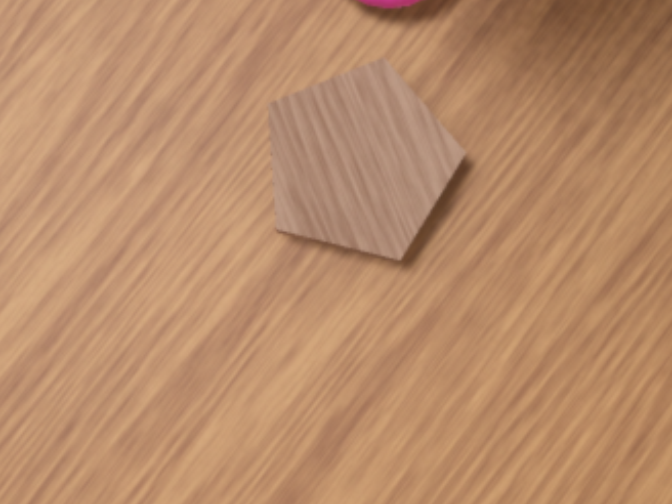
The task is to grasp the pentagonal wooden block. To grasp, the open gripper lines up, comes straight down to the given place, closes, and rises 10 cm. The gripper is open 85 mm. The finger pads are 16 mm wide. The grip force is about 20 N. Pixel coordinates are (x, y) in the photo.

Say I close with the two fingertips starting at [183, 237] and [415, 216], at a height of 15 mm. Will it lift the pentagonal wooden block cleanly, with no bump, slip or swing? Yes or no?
No
